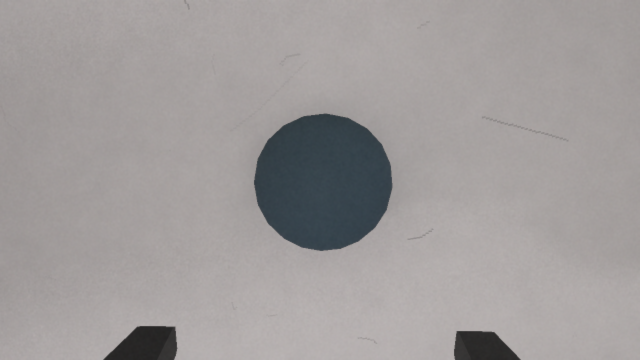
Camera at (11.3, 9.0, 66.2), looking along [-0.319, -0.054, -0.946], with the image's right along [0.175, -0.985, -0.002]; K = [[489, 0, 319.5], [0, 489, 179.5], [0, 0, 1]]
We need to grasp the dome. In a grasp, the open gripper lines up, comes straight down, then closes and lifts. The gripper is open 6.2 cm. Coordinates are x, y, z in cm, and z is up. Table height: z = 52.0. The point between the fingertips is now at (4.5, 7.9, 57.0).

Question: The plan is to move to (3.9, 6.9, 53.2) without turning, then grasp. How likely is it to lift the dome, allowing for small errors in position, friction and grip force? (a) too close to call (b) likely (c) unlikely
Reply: c

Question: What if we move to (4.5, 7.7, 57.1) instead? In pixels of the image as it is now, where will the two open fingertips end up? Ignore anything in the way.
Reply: (187, 342) and (468, 346)
